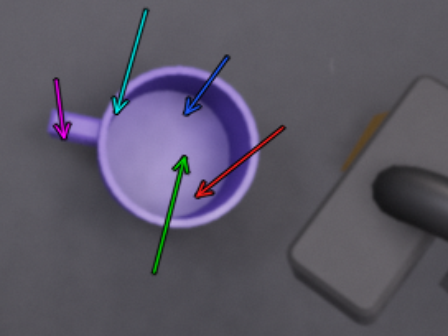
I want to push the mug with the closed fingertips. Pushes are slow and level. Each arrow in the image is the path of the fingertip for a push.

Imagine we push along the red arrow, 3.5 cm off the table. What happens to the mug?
It slides, and turns clockwise by about 30° (seen from above).
